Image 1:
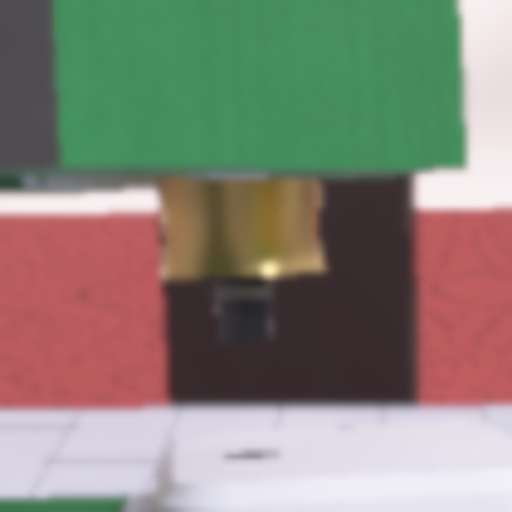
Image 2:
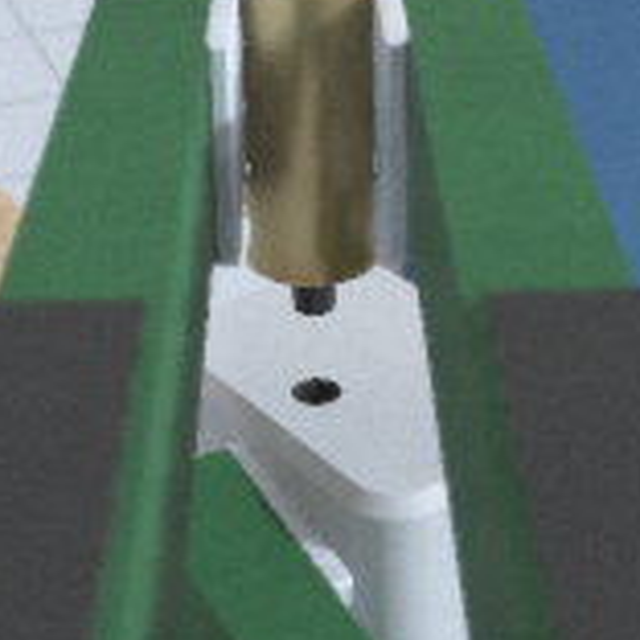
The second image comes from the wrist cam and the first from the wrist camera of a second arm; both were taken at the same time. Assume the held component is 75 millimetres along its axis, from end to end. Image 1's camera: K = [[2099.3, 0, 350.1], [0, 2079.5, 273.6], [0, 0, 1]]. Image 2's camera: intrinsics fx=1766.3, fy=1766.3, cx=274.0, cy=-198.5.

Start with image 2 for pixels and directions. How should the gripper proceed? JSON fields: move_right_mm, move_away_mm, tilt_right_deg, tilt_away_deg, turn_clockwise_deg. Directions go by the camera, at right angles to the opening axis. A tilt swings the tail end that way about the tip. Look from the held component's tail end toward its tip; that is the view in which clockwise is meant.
{"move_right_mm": 0.0, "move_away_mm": 0.0, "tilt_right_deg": 0, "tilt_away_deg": 0, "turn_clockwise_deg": 0}
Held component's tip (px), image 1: (246, 340)
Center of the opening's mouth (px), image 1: (251, 455)
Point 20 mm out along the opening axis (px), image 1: (237, 170)
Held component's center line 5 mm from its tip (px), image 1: (242, 269)
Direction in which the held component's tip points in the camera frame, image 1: [0.05, 1.00, 0.02]
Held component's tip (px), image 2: (314, 305)
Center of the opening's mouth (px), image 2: (316, 391)
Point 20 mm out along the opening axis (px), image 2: (310, 174)
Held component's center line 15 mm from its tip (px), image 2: (309, 140)
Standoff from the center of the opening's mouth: 8.0 mm
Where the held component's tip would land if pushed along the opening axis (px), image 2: (316, 391)
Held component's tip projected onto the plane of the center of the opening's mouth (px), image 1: (251, 455)
